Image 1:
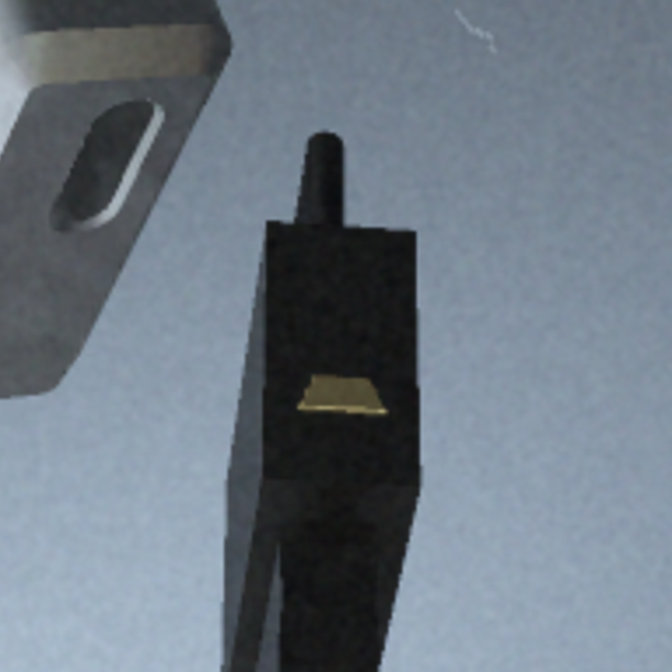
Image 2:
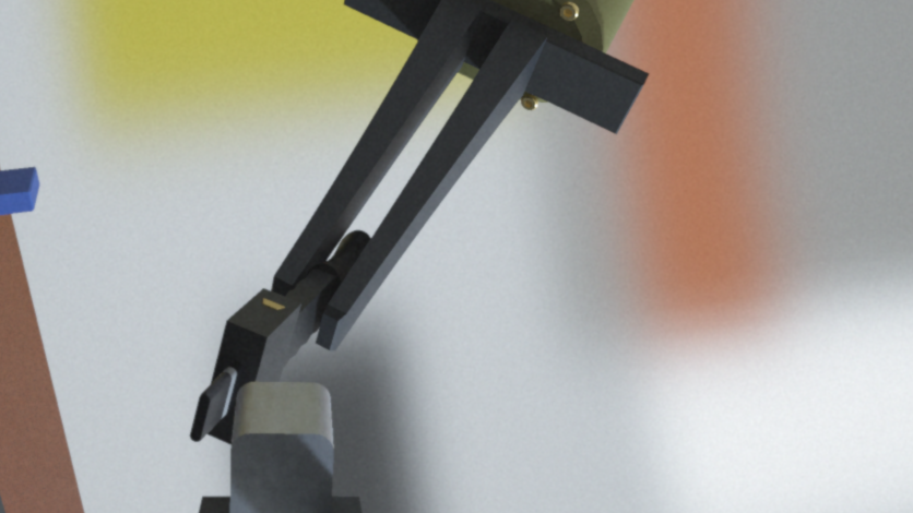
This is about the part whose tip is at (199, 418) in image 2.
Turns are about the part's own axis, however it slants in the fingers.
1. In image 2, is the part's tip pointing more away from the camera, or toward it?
Toward
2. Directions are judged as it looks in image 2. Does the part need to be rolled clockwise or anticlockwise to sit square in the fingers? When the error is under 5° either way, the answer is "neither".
Clockwise
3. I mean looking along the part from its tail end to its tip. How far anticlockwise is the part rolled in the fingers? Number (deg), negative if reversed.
-6
